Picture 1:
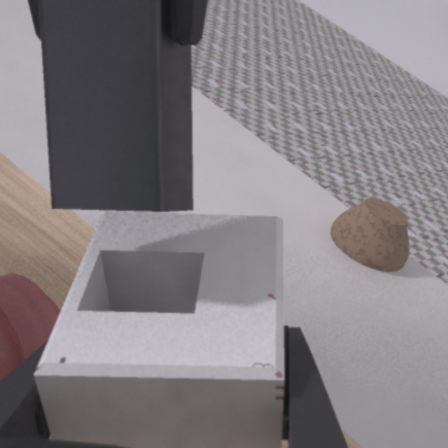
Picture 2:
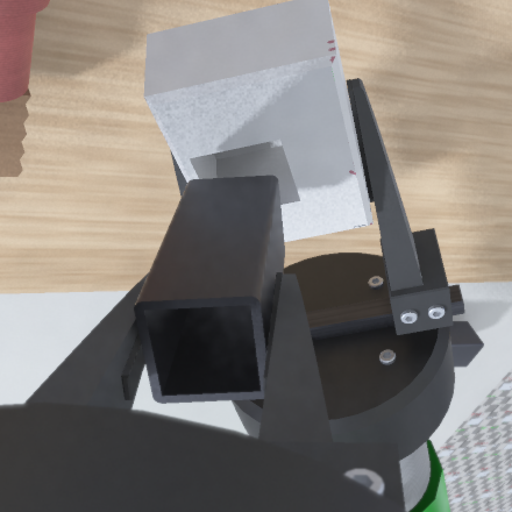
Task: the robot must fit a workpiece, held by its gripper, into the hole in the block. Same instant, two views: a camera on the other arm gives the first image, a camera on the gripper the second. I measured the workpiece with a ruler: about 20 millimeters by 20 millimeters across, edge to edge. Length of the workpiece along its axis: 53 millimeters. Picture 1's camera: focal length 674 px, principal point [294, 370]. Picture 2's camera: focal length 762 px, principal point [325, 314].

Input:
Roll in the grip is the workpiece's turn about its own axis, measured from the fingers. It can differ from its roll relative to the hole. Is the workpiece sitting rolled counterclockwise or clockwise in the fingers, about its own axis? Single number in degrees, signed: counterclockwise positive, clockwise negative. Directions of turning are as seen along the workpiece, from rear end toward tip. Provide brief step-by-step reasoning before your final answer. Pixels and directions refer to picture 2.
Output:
Across its tip, its midline runs from [192, 222] to [282, 217]
Square in the fingers, that would run from [192, 219] to [282, 220]
So it's rolled about 4° counterclockwise
So: +4
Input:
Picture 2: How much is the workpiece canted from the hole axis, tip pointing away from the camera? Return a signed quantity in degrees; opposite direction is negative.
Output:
+26
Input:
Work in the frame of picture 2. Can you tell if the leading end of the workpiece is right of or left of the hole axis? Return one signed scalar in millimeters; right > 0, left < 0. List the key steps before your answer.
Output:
Tip at [237, 219], hole at [247, 180]
Gap along the axis ≈ 13.5 mm
Pushed straight in, it lands at [235, 175]
Its miss has a component of 11.6 px left
Scale that way ≈ 4.31 px/mm
Offset = 11.6 / 4.31 = 2.7 mm
So: -2.7
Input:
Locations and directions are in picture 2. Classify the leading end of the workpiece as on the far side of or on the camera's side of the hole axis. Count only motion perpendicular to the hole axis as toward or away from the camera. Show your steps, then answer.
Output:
Picture 2: tip at [237, 219], hole at [247, 180]
Picture 1: tip at [126, 209], hole at [144, 279]
Let g be the gap along the axis, d the offset away from picture 2's camera, and s the offset to the right in picture 2
s ≈ -2.7 mm
In picture 2 it looks 8.5 mm out along the axis: 0.72 g + 0.69 d + 0.01 s = 8.5
In picture 1 it looks 12.8 mm out along the axis: 0.84 g - 0.49 d - 0.24 s = 12.8
Solving: g = 13.5 mm, d = -1.7 mm
So: Camera's side
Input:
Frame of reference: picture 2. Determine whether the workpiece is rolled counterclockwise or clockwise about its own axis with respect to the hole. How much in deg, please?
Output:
Clockwise, 9°
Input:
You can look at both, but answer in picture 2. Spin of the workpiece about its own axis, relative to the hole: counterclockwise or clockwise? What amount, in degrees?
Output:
Clockwise, 9°
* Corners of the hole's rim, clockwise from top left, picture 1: [100, 249], [204, 252], [194, 313], [76, 310]
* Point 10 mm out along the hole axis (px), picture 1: [139, 233]
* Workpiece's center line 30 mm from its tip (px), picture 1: [120, 28]
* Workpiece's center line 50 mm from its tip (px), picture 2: [207, 341]
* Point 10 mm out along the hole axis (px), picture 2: [249, 213]
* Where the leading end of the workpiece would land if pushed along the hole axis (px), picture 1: [135, 272]
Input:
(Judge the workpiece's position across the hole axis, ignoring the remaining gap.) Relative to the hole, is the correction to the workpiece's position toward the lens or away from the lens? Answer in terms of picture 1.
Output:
Toward the lens
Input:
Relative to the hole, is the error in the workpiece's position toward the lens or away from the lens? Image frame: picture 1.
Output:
Away from the lens
